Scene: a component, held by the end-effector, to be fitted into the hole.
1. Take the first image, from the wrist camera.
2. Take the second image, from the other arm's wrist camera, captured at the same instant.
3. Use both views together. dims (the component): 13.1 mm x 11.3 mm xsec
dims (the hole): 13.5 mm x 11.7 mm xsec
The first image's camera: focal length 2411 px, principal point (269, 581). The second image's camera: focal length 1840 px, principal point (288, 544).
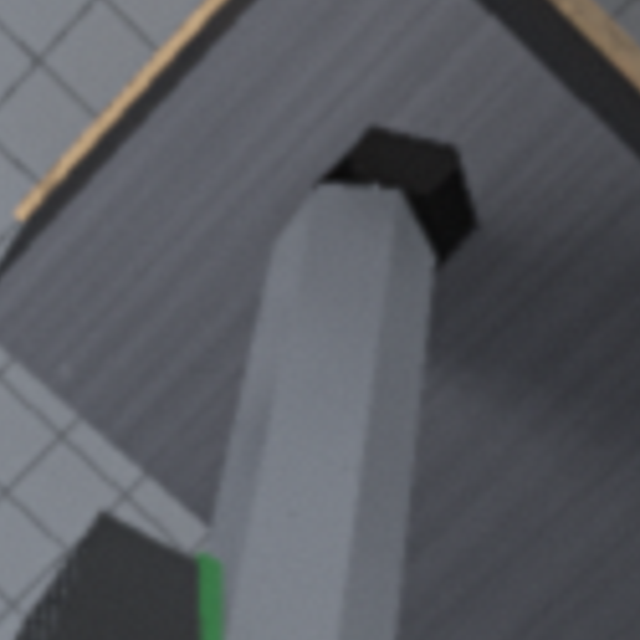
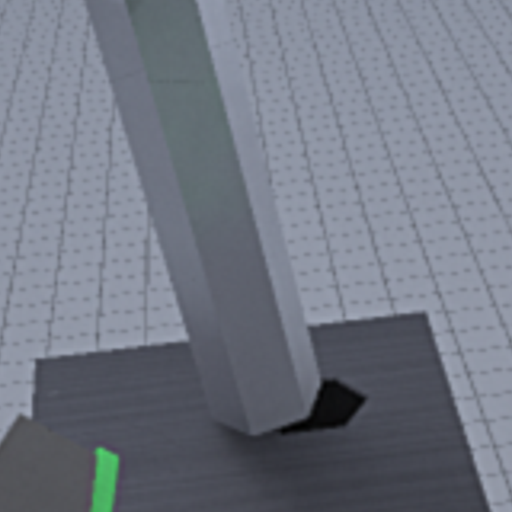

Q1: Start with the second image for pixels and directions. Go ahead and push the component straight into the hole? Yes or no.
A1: No. Tilt the component's tail end 7° right and 6° farther from the camera, pivoting on its leading end. Twist it 10° clockwise, as seen from its tail end. Move the component 5 mm right. Then guide it straight in.
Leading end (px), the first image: (354, 250)
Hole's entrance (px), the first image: (395, 207)
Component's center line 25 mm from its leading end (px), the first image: (328, 406)
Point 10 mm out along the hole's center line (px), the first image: (390, 244)
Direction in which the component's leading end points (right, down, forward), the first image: [0.10, -0.57, 0.82]
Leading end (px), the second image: (267, 400)
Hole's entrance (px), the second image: (308, 404)
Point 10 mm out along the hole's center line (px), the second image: (301, 326)
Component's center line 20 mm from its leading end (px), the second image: (225, 251)
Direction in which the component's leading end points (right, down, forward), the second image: [0.22, 0.75, 0.63]
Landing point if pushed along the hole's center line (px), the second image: (268, 408)
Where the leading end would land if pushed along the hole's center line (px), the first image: (355, 246)

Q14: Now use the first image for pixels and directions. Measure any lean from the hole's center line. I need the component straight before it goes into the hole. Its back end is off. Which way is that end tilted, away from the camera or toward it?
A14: Away from the camera.
